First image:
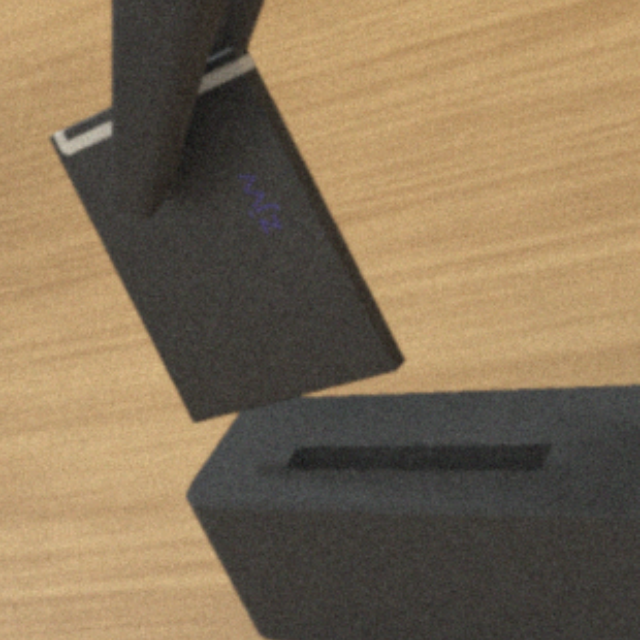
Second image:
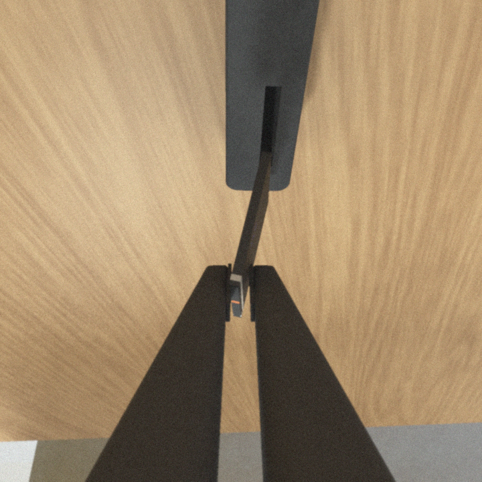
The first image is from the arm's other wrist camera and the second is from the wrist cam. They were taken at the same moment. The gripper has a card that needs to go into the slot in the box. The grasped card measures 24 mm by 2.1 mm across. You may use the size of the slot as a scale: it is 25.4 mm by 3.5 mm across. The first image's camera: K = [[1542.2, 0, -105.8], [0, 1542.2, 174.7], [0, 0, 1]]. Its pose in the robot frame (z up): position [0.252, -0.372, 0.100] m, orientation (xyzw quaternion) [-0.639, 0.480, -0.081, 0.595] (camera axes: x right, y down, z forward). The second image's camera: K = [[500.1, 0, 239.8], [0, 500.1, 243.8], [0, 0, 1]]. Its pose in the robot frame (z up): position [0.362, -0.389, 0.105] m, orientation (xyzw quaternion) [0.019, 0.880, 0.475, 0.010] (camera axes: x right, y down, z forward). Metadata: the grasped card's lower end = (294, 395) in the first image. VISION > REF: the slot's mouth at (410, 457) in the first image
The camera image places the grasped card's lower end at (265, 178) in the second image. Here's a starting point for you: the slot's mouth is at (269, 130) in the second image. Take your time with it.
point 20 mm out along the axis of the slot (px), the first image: (323, 277)
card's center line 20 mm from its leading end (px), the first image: (198, 205)
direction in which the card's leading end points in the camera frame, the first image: [0.45, 0.89, -0.01]
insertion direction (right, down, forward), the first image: [0.47, 0.84, 0.28]
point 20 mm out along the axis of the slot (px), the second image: (272, 196)
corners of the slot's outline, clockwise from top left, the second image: (265, 86), (281, 86), (272, 166), (258, 166)
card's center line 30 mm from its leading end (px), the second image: (237, 294)
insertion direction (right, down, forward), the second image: [0.00, -0.84, 0.55]
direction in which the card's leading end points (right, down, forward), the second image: [0.22, -0.90, 0.37]
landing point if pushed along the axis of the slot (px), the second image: (264, 157)
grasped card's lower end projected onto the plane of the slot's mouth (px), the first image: (324, 454)

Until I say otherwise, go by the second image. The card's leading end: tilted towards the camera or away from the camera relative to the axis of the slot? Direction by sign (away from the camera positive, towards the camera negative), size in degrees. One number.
-10

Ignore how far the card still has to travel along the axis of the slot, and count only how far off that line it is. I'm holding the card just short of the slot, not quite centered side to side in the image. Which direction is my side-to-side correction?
Rightward.

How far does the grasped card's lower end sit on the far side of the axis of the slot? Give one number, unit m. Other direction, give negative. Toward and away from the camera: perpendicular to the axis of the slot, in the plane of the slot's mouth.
0.0090

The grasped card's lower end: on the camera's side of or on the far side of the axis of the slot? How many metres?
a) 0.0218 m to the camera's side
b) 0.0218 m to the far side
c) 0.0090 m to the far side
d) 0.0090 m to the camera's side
c

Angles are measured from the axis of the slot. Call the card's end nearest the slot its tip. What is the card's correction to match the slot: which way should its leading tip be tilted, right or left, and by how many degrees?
Left, 14 degrees

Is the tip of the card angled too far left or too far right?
Too far right
